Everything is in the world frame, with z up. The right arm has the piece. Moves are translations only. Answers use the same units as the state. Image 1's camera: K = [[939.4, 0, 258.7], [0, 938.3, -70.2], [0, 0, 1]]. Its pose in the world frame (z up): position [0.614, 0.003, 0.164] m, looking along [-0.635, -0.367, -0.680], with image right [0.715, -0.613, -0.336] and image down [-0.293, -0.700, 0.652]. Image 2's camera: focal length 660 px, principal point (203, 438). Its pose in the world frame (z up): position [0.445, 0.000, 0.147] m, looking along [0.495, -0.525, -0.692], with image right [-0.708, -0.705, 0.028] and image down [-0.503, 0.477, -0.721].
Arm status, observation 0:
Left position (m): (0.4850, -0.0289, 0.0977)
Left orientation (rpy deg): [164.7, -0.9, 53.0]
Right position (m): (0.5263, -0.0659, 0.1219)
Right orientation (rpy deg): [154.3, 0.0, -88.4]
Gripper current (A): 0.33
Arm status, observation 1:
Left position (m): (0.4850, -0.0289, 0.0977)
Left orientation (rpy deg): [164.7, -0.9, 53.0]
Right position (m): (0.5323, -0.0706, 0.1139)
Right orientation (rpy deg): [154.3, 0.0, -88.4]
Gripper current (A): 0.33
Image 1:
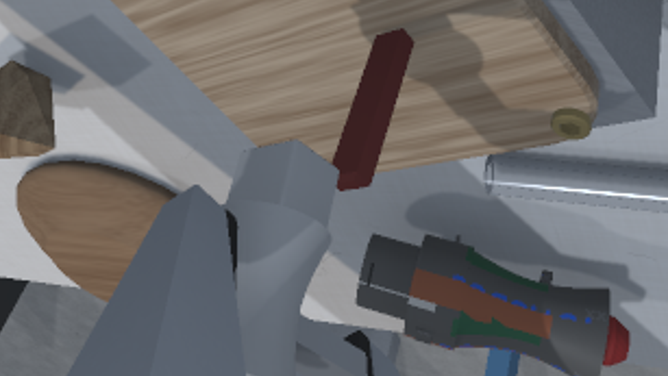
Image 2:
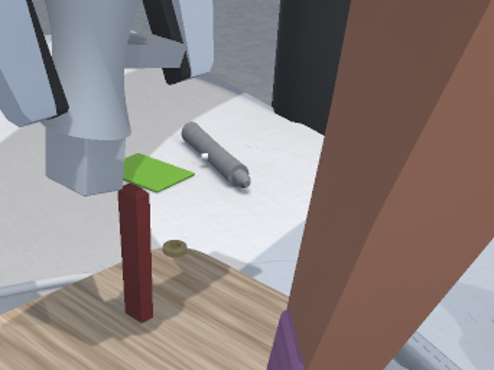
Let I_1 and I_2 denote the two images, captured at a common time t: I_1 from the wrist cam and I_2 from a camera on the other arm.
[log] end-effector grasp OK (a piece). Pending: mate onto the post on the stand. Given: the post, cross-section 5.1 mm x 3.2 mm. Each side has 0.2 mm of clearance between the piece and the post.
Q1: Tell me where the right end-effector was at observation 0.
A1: (0.5263, -0.0659, 0.1219)

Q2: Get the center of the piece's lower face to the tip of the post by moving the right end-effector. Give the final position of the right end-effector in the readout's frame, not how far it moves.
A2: (0.5324, -0.0811, 0.1103)

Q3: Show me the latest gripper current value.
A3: 0.33 A
